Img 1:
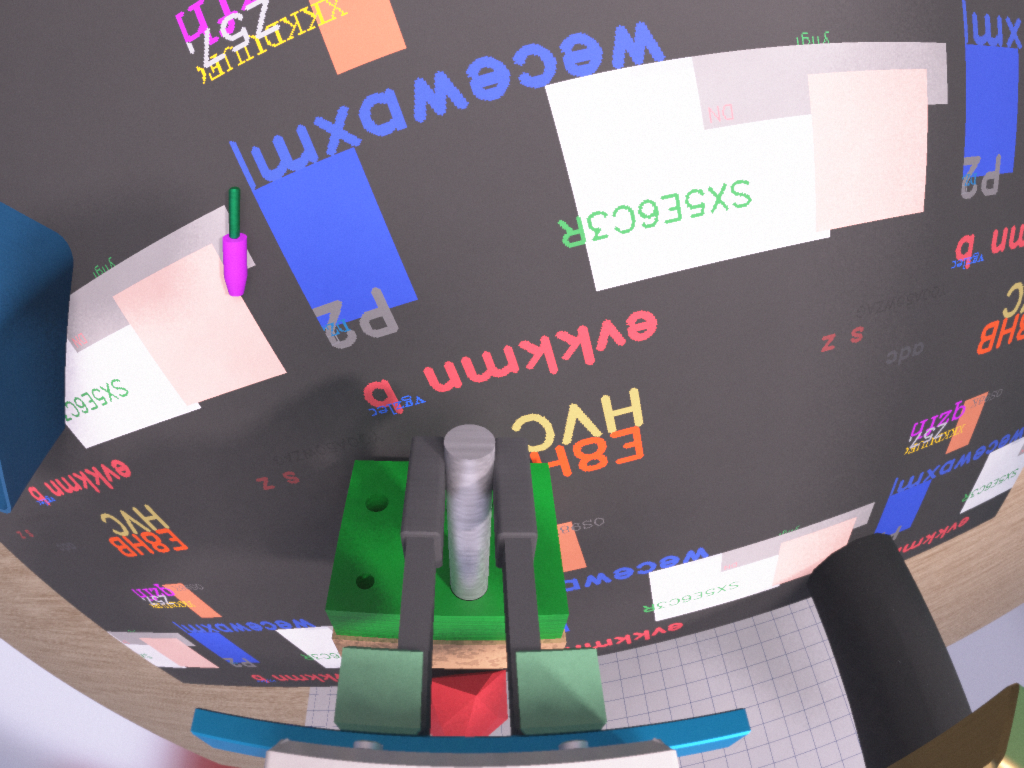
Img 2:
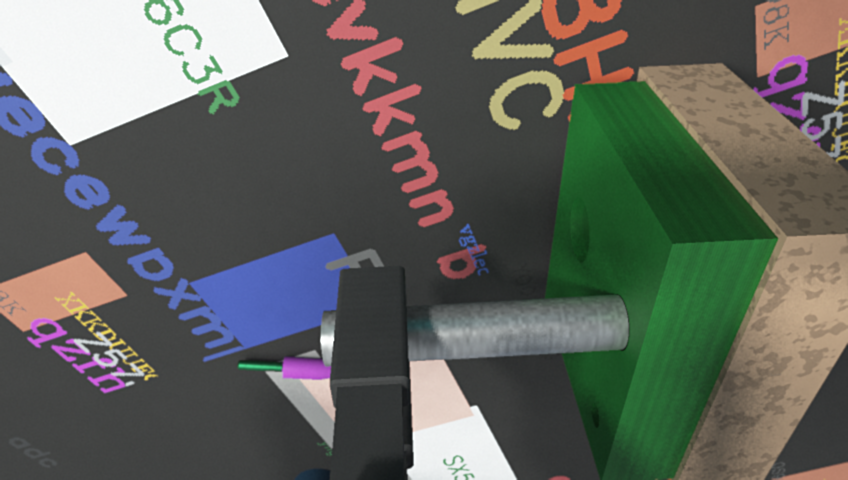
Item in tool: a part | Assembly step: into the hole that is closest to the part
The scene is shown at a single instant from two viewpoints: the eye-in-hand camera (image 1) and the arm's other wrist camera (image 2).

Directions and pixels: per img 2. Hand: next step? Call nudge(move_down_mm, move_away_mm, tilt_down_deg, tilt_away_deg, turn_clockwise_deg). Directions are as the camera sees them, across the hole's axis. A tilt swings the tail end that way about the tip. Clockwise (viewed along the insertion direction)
nudge(0.1, 0.1, 0, 0, 0)
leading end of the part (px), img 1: [469, 584]
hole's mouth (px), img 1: [468, 584]
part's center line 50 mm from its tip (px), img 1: [469, 494]
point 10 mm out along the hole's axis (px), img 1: [468, 569]
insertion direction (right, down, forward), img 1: [-0.06, 0.79, 0.61]
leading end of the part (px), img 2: [618, 321]
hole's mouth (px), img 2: [618, 322]
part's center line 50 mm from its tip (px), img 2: [412, 333]
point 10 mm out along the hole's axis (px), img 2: [578, 324]
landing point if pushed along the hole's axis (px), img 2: [619, 321]
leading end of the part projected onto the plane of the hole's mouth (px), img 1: [469, 584]
